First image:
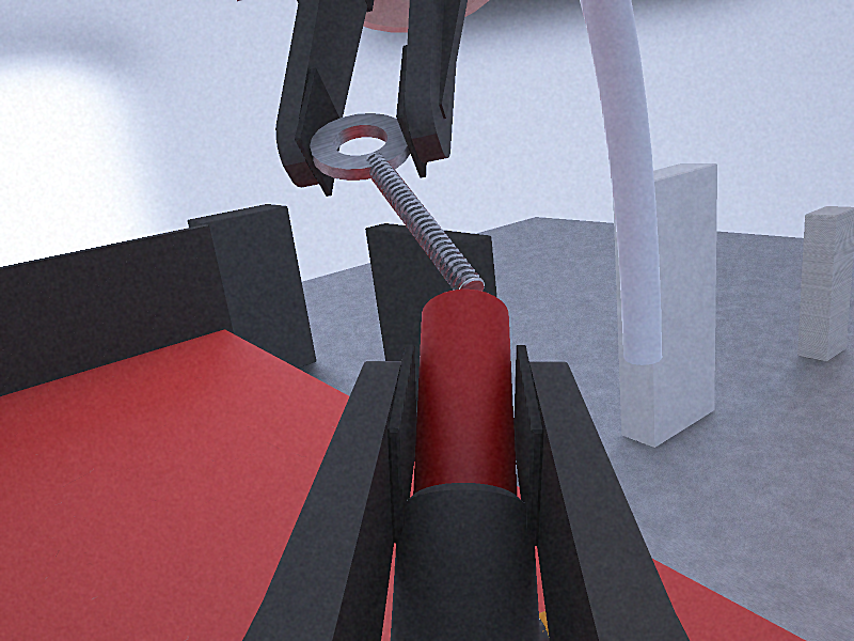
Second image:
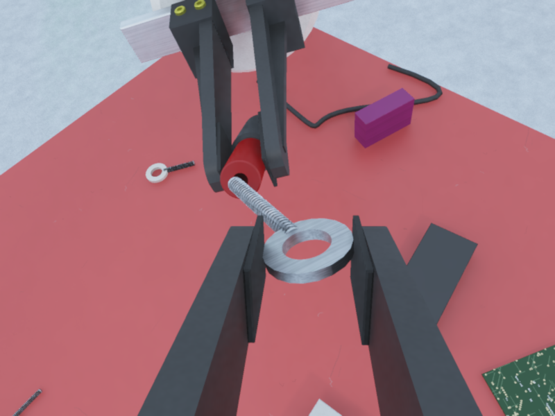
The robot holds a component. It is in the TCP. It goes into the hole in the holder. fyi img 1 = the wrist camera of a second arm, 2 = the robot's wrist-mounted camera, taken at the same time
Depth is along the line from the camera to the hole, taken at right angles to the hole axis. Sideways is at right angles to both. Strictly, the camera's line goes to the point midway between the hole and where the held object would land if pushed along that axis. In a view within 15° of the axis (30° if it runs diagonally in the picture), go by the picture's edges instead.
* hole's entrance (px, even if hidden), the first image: (465, 314)
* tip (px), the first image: (472, 290)
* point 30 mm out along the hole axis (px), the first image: (465, 156)
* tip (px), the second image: (234, 183)
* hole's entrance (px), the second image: (240, 180)
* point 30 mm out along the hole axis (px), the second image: (219, 228)
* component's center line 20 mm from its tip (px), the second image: (265, 210)
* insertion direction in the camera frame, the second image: [0.06, -0.39, 0.92]
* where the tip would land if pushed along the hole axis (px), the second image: (236, 179)
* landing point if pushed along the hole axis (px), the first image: (472, 311)

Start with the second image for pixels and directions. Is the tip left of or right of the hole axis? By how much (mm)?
1.0 mm left

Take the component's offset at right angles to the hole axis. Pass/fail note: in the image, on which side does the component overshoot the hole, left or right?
Left

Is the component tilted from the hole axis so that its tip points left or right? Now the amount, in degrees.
26° left

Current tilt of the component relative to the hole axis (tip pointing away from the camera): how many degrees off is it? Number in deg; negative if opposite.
13

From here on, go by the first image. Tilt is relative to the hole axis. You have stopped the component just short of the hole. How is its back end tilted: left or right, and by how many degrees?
Left, 28°

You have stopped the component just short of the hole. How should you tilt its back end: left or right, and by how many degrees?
Right, 28°

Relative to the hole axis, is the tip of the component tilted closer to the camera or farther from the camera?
closer

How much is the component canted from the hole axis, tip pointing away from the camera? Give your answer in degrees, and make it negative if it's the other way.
-8
